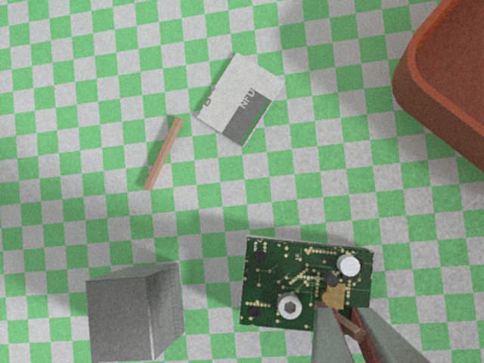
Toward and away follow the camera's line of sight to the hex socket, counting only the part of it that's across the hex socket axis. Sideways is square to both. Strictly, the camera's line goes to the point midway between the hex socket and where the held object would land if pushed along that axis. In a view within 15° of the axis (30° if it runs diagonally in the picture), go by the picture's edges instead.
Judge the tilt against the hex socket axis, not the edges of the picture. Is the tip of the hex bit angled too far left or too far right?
Too far left
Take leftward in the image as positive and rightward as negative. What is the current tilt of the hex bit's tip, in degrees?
9.2°
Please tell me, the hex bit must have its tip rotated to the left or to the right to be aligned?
To the right.
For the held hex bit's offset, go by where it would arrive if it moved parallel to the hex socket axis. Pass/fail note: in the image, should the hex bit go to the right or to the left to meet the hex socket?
To the left
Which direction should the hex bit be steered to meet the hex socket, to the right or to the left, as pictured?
It should be steered to the left.
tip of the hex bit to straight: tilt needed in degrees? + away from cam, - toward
+5.8°
